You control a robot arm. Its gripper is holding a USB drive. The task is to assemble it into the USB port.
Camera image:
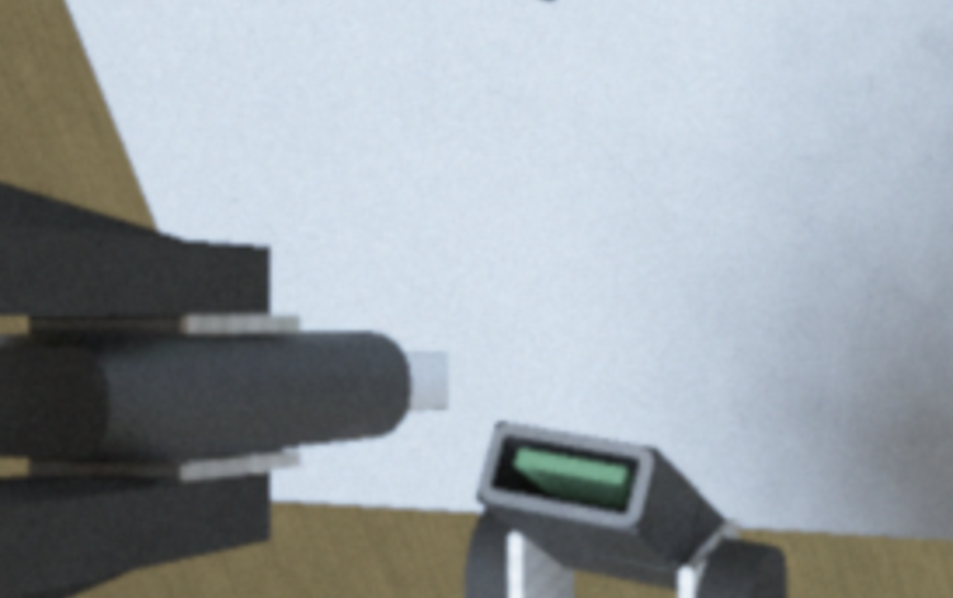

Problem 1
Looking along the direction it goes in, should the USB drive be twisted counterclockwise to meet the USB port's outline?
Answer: No.
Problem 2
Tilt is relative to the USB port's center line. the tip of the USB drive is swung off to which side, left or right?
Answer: right
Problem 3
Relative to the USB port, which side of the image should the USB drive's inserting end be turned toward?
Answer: Left
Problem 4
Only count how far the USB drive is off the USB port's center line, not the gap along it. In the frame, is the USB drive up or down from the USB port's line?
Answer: It's up from the line in the frame.
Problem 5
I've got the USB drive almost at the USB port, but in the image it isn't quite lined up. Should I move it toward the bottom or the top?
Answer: bottom
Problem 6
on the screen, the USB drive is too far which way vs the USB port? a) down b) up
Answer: b
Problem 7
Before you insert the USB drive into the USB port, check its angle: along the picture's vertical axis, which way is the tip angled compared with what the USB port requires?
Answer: Up
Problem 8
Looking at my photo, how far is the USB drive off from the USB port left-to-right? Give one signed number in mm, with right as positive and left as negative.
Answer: -8.5 mm
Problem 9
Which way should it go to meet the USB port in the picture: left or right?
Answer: Right
